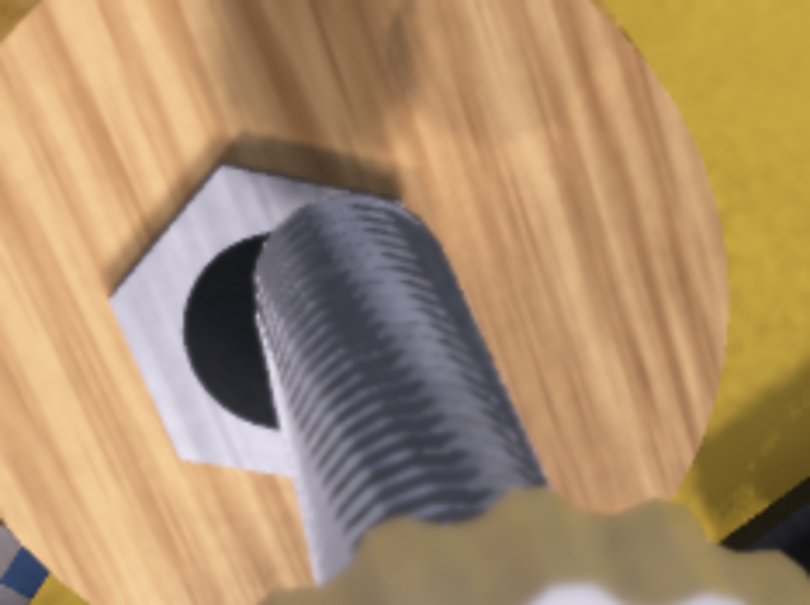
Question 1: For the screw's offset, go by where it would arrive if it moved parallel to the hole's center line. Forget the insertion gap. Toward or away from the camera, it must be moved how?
Away from the camera
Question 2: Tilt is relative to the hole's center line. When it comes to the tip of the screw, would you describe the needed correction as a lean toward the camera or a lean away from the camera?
Toward
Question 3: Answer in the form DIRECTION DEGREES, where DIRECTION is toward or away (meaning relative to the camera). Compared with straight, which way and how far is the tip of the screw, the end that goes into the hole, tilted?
away 2
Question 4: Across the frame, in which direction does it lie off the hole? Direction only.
right
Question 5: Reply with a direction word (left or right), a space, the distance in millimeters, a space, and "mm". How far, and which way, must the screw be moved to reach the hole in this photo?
left 7.3 mm
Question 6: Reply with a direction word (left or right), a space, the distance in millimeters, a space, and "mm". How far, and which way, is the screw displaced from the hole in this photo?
right 7.3 mm
